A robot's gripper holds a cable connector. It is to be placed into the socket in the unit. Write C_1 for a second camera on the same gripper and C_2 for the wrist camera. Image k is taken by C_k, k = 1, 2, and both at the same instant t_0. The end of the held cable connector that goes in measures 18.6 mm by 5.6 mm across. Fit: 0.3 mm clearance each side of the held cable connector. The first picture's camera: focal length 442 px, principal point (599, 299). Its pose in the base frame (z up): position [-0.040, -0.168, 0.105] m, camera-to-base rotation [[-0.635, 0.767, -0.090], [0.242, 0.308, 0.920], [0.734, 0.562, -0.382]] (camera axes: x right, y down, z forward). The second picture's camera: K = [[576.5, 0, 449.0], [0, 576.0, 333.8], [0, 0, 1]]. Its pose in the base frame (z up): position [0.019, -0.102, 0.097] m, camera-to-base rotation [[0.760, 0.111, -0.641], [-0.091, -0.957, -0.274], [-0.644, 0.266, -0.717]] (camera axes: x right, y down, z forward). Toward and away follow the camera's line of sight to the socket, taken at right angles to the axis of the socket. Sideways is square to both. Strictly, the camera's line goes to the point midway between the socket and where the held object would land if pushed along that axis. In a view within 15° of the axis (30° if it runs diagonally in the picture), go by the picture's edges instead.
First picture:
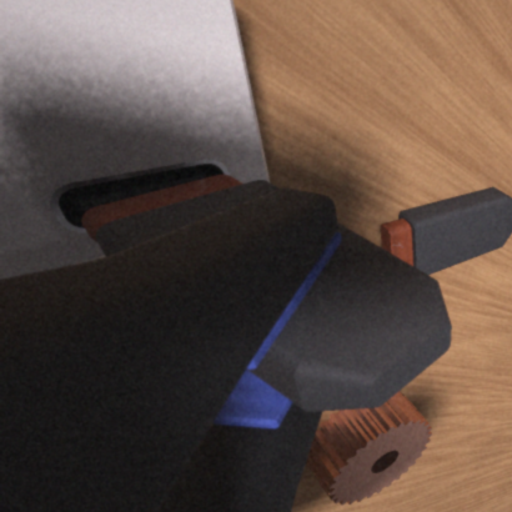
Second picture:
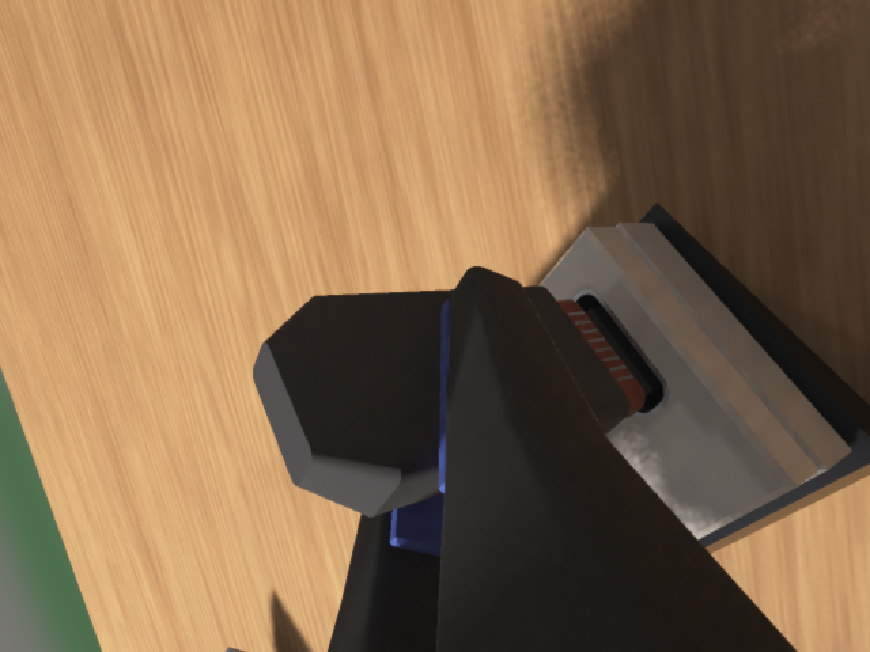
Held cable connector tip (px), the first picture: (169, 205)
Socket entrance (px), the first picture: (152, 193)
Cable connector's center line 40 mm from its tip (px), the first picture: (378, 340)
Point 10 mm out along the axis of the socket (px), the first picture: (195, 223)
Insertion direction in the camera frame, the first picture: [-0.84, -0.48, 0.23]
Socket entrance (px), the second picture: (613, 351)
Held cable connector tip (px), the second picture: (597, 356)
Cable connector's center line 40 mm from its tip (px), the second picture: (340, 401)
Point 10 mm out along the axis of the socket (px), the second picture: (570, 361)
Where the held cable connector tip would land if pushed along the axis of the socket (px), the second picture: (614, 352)
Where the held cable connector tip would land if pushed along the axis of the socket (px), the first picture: (151, 193)
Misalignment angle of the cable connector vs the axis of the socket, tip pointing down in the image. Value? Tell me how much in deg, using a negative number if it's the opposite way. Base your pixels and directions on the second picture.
+2
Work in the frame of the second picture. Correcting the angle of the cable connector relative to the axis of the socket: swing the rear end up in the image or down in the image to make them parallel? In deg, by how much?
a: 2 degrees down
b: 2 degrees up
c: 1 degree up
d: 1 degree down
a
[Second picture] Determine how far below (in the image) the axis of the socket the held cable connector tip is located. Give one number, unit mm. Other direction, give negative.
+0.1
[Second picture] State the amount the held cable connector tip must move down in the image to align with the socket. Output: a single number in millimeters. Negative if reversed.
-0.1
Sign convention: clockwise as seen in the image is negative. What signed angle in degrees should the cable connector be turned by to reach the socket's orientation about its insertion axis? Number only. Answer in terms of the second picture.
-2
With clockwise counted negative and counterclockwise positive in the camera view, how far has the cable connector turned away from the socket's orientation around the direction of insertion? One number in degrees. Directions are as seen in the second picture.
+2°
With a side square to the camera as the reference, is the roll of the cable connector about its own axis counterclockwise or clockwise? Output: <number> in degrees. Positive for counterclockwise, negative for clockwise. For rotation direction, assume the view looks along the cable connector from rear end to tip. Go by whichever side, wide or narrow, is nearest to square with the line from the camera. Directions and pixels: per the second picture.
+30
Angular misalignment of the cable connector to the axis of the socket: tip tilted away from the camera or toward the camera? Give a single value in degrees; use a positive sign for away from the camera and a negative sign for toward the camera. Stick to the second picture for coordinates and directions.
-1
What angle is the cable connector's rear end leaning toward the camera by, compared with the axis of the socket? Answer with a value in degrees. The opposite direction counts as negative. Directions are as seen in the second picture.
-1
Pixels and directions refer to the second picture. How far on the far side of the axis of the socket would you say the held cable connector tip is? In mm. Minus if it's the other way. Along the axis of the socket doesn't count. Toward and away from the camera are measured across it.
0.0
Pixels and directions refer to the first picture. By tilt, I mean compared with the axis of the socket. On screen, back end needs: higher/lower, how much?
Lower, 2°
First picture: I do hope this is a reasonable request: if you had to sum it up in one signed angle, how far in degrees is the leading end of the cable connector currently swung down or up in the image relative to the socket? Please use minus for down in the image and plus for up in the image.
-2°
